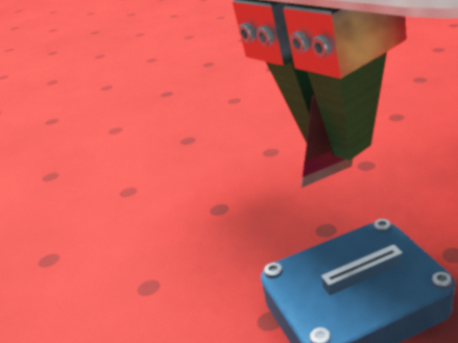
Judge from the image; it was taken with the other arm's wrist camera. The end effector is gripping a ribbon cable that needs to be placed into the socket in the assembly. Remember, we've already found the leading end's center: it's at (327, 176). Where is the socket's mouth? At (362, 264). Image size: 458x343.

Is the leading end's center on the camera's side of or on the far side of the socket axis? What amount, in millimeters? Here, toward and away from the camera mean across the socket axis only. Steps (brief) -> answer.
Leading end at (327, 176), socket at (362, 264)
Gap along the axis ≈ 26.3 mm
Pushed straight in, it lands at (332, 236)
Its miss has a component of 29.0 px away from the camera
Scale that way ≈ 1.84 px/mm
Offset = 29.0 / 1.84 = 15.8 mm
Answer: Far side, 15.8 mm

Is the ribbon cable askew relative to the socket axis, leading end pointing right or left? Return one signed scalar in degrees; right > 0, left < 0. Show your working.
Leading end at (327, 176)
10 mm back along its center line: (331, 150)
If it were straight, that would be at (325, 150)
The difference has a component of 6.3 px right
At about 3.07 px/mm, that's 6.3 / 3.07 = 2.1 mm
Its back end leans asin(2.1 / 10) = 12° that way, so its leading end points left
Answer: -12

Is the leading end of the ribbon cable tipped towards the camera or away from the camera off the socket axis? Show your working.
Leading end at (327, 176)
10 mm back along its center line: (331, 150)
If it were straight, that would be at (325, 150)
The difference has a component of 0.5 px away from the camera
At about 1.54 px/mm, that's 0.5 / 1.54 = 0.3 mm
Its back end leans asin(0.3 / 10) = 2° that way, so its leading end points towards the camera
Answer: Towards

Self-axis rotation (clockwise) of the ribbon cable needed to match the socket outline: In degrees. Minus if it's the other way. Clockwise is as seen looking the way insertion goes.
+18

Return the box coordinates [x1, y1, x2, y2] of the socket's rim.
[328, 249, 394, 279]

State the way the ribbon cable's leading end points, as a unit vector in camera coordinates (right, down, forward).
[-0.11, 0.81, 0.57]

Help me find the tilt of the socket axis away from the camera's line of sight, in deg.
48 degrees
